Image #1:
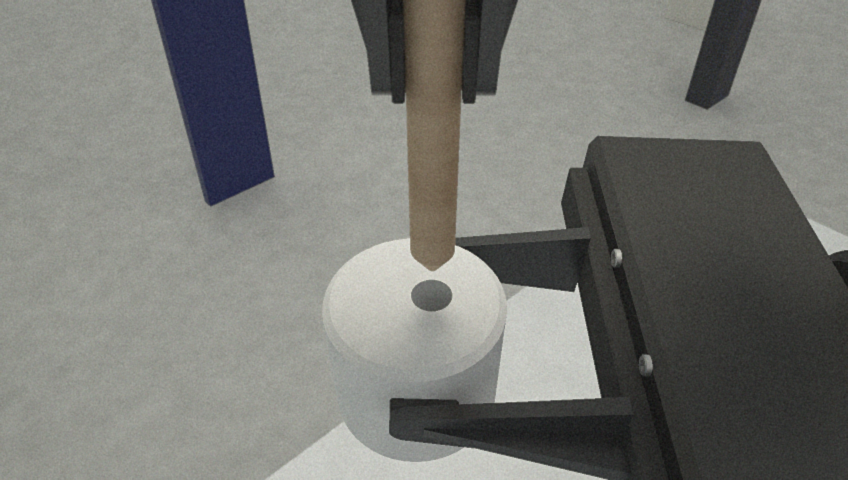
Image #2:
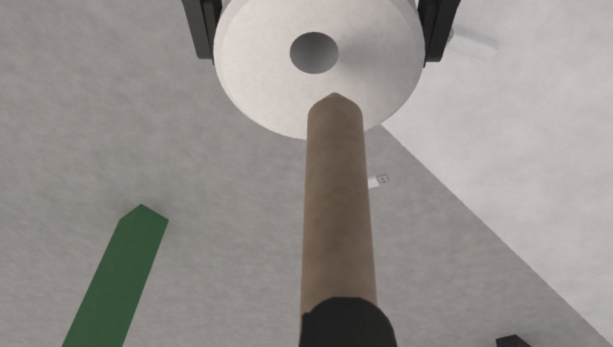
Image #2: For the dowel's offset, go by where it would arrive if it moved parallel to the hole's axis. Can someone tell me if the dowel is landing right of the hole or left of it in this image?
It's landing right of it.

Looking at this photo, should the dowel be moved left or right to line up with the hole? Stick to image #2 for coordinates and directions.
It should be moved left.
